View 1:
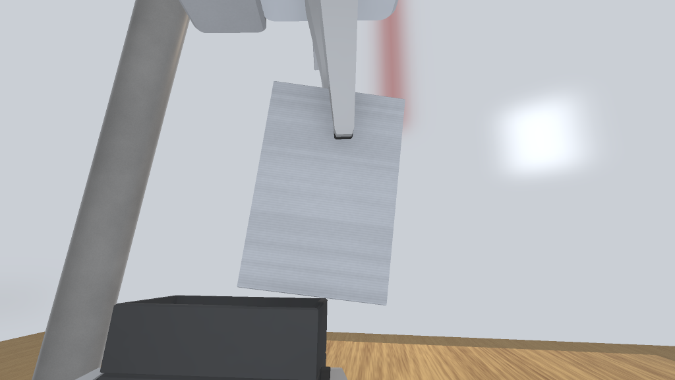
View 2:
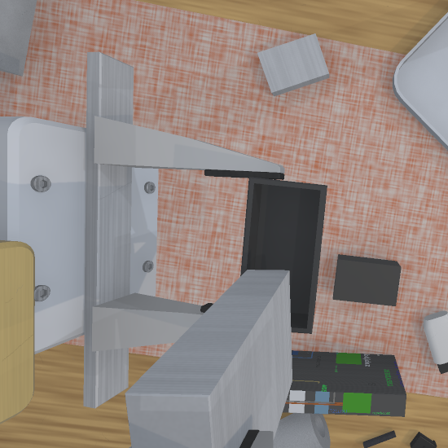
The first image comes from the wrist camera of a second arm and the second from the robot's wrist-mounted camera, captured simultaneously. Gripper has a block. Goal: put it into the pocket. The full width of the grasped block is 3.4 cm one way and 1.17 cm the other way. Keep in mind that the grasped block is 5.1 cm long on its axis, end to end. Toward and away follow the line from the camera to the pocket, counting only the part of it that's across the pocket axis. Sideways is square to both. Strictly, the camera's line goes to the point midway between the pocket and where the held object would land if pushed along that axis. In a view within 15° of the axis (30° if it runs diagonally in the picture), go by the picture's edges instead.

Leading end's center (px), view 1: (313, 291)
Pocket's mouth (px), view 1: (234, 300)
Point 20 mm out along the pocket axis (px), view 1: (243, 221)
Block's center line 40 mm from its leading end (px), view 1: (333, 138)
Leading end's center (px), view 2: (270, 326)
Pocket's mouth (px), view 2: (281, 257)
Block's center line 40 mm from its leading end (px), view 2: (209, 438)
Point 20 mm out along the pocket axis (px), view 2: (269, 274)
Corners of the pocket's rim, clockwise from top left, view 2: (254, 183), (320, 190), (306, 328), (241, 324)
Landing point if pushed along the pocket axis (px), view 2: (272, 323)
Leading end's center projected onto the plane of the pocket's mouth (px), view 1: (312, 302)
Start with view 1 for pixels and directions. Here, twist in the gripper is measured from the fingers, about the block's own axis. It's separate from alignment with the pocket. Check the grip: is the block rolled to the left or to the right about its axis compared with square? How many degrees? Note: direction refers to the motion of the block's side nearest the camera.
0°
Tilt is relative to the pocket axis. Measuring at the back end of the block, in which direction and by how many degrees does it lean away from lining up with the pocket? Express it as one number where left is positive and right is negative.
-5°
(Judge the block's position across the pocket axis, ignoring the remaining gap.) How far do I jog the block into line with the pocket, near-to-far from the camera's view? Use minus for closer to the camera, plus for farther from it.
+5.8 mm
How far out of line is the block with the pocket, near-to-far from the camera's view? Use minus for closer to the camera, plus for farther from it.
-5.8 mm
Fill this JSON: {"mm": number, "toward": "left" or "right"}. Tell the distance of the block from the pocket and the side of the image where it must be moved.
{"mm": 18.8, "toward": "left"}
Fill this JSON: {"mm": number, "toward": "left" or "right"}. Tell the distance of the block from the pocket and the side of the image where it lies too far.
{"mm": 18.8, "toward": "right"}
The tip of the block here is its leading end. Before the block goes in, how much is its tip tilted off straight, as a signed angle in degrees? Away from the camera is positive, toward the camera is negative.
+7°
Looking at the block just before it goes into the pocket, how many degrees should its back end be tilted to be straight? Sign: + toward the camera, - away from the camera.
-7°
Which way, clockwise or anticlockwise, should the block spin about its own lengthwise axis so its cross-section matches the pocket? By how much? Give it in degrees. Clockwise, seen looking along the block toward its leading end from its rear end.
Clockwise, 6°
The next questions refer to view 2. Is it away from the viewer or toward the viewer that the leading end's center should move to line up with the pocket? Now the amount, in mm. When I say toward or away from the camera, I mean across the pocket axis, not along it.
Toward, 18.6 mm
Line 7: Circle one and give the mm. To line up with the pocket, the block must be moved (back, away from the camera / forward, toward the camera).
Forward, toward the camera, 18.6 mm
